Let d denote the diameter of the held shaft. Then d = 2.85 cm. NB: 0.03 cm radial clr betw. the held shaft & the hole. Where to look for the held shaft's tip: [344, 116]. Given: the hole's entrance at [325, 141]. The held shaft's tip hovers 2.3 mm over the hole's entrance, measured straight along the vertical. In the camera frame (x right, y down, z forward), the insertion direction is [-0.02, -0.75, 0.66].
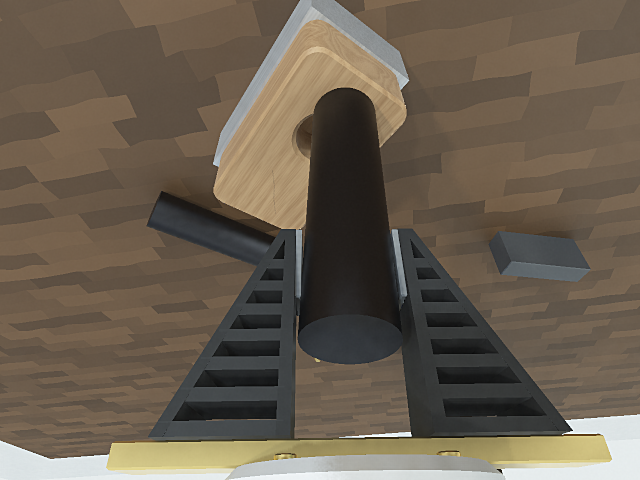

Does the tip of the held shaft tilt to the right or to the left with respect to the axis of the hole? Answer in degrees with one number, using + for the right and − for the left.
3
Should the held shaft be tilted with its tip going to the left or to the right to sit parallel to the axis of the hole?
left
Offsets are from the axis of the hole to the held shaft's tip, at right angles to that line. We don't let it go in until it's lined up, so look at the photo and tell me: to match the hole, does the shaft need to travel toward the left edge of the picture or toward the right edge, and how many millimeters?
Toward the left edge, 10 mm
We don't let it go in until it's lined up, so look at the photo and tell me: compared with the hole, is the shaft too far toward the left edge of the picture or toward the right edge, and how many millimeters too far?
Toward the right edge, 10 mm
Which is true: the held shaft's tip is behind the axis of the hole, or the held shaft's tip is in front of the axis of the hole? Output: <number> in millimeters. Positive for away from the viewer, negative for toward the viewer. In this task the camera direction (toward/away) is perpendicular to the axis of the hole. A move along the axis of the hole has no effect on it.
-14
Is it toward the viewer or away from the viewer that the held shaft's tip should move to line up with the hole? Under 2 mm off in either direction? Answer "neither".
away
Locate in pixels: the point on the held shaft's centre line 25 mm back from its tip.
[345, 149]
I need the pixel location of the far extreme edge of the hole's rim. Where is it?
[327, 165]
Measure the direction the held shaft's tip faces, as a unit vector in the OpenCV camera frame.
[0.03, -0.75, 0.66]
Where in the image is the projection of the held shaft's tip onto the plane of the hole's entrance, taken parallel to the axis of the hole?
[343, 114]
